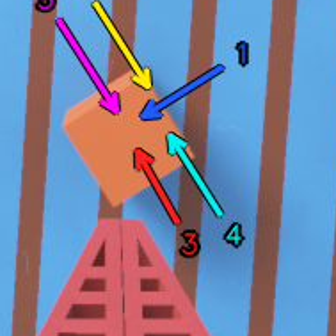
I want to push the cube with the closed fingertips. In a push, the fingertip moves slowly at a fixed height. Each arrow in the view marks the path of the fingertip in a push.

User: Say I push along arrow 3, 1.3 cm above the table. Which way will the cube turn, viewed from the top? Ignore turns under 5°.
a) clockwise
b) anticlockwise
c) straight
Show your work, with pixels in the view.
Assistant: The push goes from [177, 222] to [137, 151].
In the view, it goes mostly up.
The center of mass is at [127, 132].
The push's line passes through the center of mass.
Pushing up, through the center of mass, slides it with almost no turn.
Answer: c
